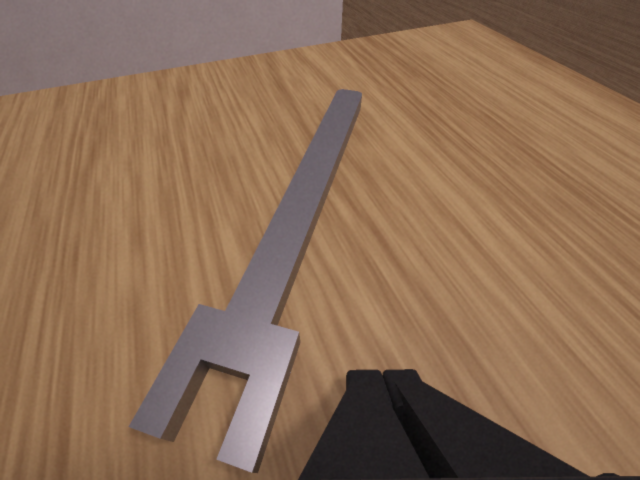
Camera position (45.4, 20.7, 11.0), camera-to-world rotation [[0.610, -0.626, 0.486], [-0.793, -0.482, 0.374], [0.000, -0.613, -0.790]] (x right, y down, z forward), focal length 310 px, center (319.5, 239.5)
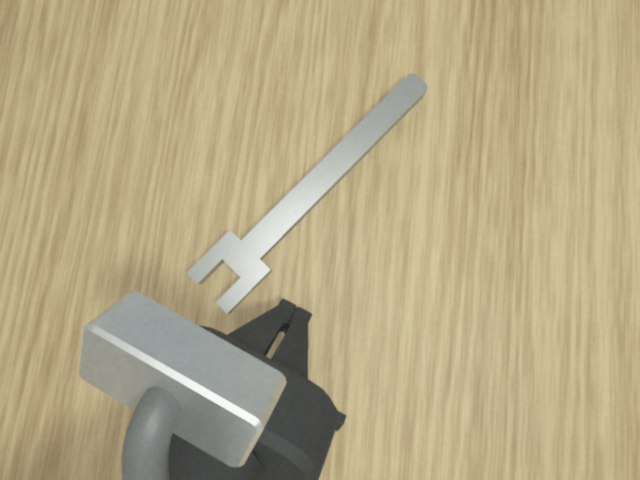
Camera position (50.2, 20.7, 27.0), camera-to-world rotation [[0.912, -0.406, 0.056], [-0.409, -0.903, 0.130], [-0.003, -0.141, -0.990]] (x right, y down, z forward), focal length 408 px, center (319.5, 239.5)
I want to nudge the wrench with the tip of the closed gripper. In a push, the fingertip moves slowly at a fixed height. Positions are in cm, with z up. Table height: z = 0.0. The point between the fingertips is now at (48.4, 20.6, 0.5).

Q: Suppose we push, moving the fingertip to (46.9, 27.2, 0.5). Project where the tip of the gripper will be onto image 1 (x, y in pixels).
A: (206, 302)

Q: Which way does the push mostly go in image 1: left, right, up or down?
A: left

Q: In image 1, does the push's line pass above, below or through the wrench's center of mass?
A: Below it

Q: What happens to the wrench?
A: It slides, and turns clockwise by about 25° (seen from above).

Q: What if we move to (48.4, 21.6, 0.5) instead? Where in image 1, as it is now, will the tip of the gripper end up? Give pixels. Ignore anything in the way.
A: (354, 364)

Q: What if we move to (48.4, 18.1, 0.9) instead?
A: (462, 441)
